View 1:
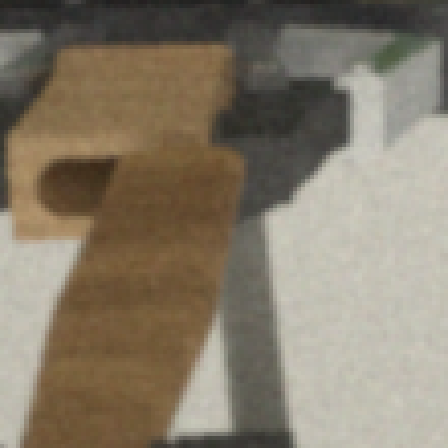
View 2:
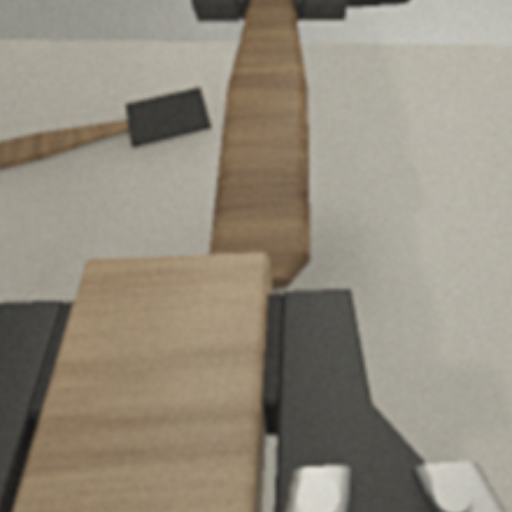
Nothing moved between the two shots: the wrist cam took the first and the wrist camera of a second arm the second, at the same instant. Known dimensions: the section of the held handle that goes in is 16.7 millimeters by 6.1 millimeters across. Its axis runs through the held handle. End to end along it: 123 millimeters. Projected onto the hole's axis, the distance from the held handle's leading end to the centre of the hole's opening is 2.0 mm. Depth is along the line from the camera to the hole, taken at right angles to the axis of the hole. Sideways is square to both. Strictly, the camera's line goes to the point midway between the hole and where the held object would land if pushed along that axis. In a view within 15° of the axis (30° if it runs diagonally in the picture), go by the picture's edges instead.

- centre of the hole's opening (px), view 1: [107, 186]
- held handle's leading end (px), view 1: [185, 157]
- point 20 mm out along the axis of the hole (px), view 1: [78, 249]
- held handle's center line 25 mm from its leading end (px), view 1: [157, 243]
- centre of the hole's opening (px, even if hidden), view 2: [183, 283]
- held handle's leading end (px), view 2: [258, 285]
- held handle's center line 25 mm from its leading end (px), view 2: [264, 156]
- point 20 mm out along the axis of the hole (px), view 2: [201, 176]
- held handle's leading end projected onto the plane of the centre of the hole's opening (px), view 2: [257, 297]
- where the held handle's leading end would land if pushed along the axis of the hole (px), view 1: [186, 152]
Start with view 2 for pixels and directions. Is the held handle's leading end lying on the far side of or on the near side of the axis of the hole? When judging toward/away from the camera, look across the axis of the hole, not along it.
far side
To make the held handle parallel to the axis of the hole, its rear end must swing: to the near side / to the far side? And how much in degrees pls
2° to the far side
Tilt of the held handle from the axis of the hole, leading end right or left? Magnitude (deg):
1° right
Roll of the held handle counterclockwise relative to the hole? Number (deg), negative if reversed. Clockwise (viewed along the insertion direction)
0
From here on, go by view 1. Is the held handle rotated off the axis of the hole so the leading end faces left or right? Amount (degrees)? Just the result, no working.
0°
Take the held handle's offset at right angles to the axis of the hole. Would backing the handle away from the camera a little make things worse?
No
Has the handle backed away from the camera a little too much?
No
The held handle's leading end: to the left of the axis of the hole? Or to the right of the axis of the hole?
right
